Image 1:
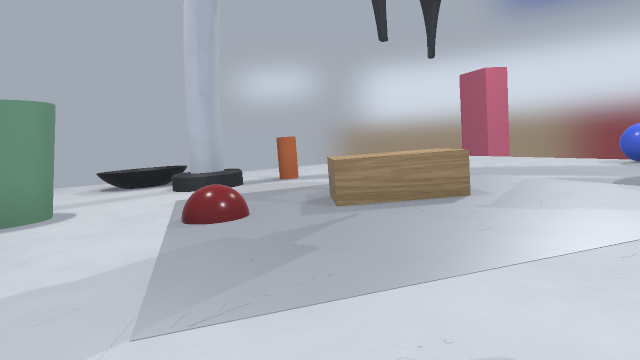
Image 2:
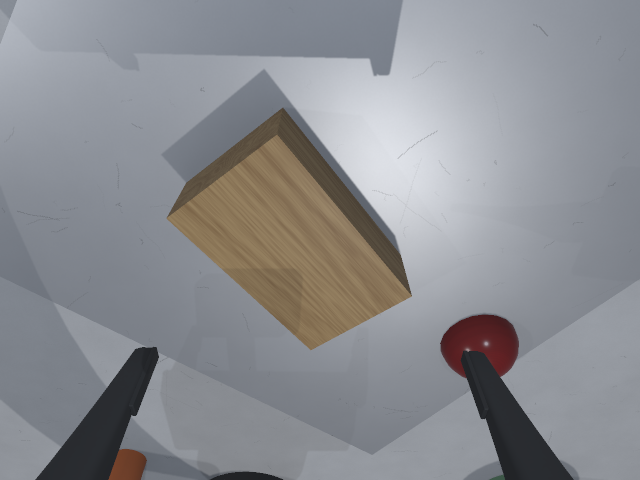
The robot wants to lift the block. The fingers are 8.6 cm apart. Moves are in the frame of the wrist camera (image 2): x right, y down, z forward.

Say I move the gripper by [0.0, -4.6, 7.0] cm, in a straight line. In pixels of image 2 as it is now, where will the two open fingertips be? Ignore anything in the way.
[215, 206] and [410, 210]

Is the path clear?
No
